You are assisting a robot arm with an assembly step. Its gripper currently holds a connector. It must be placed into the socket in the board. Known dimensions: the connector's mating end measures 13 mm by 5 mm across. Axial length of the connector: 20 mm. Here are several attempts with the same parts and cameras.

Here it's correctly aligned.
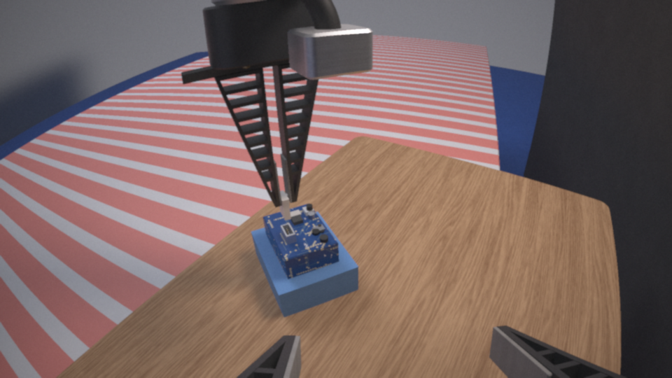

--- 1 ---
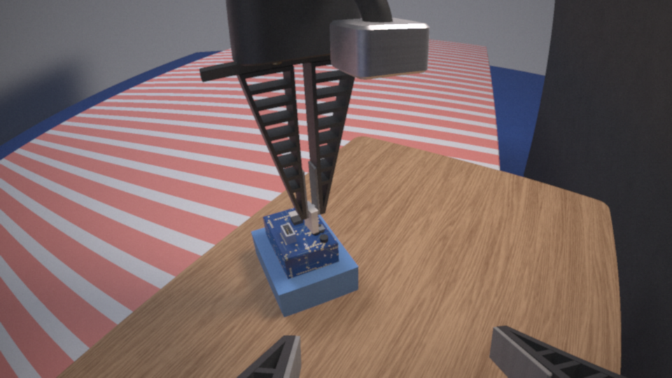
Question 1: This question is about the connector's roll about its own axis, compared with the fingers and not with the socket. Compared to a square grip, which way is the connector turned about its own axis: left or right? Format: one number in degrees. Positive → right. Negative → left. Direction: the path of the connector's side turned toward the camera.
6
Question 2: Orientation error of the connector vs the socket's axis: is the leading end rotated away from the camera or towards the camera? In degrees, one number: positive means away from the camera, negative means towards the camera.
0
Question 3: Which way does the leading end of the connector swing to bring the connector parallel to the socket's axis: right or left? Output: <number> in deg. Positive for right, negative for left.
0
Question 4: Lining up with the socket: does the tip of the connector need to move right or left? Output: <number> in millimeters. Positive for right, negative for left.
-19.3
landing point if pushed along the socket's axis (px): [313, 248]

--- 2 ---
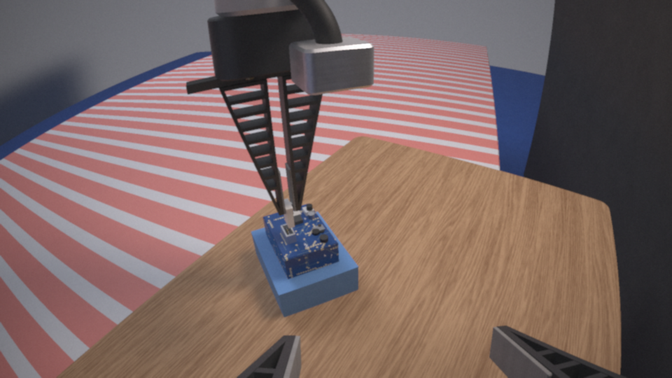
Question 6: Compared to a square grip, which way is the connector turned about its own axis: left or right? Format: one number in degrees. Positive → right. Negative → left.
0
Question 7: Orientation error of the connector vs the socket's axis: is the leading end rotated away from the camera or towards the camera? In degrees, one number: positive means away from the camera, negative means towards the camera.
0
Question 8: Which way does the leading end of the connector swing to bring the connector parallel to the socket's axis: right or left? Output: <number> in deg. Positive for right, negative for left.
0
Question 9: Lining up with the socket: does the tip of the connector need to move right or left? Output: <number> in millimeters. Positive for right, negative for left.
-2.3
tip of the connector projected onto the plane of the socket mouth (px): [290, 230]

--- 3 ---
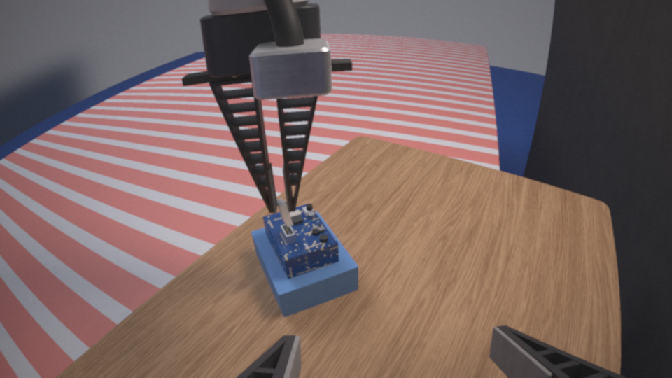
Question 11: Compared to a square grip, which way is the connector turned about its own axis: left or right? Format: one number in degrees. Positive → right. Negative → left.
21
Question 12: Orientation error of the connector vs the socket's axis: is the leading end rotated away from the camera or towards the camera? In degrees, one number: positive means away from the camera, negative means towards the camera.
-7
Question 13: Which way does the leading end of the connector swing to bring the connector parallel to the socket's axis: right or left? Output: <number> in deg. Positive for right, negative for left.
-10
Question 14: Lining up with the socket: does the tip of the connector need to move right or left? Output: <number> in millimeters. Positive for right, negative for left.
-1.1
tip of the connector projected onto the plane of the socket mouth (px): [289, 231]

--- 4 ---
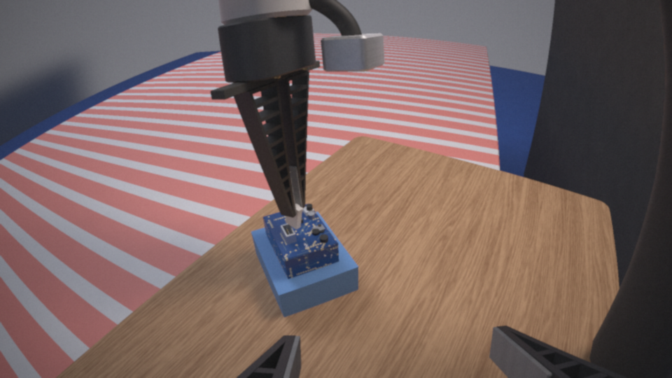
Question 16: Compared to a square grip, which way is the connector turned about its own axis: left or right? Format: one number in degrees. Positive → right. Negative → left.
-12
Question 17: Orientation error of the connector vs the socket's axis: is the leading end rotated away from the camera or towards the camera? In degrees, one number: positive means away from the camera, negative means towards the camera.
-1
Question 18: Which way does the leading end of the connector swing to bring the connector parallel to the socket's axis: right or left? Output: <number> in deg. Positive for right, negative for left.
10
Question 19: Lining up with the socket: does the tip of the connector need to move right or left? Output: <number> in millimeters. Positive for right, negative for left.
-4.9
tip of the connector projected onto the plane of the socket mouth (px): [293, 226]

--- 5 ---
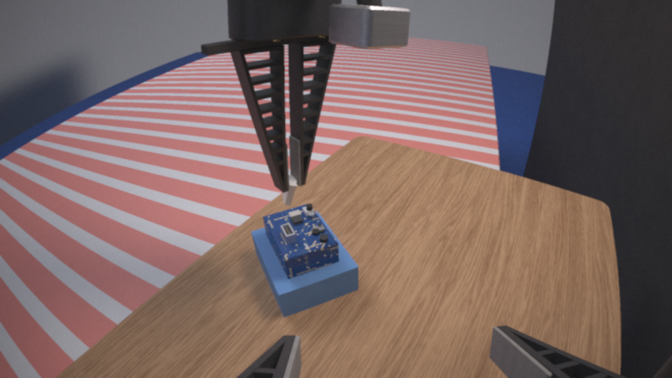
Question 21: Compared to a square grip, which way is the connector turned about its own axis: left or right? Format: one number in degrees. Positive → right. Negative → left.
-26
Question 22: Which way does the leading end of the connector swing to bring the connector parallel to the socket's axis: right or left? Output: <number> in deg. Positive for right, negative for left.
19
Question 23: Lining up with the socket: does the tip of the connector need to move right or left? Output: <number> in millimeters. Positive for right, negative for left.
-2.3
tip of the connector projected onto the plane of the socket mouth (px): [290, 228]

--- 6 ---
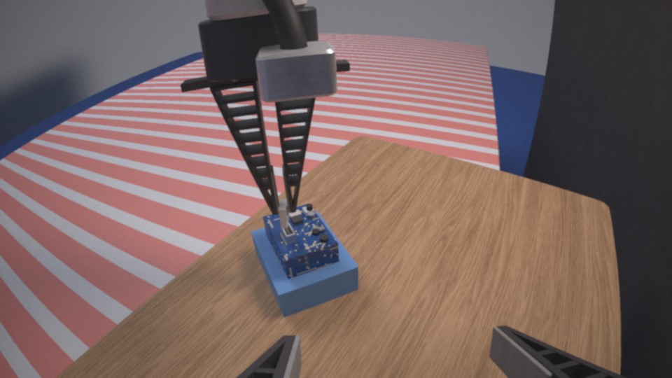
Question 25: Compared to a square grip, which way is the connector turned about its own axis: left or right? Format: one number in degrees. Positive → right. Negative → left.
-9
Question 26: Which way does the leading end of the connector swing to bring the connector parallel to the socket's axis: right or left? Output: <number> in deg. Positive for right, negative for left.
2
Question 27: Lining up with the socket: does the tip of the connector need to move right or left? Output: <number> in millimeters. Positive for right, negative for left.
1.5
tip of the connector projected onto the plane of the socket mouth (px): [286, 230]

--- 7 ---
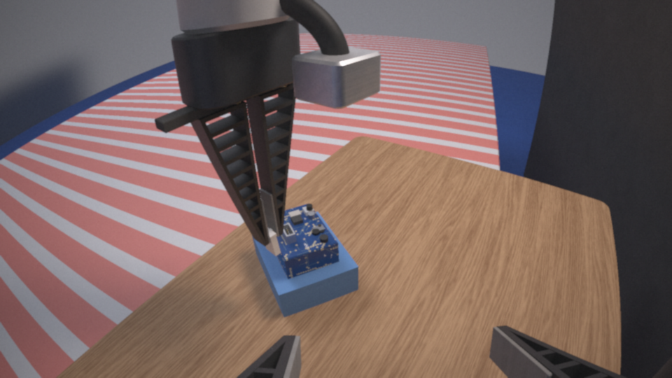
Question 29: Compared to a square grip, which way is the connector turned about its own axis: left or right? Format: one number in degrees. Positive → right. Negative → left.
-7
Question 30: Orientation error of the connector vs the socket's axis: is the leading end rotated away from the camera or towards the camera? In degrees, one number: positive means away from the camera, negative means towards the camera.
-2
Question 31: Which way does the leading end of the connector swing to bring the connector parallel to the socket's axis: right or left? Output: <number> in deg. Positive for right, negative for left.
-4
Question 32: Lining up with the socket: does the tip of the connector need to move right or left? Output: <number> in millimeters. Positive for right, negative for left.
14.4
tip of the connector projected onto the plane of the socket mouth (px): [274, 254]
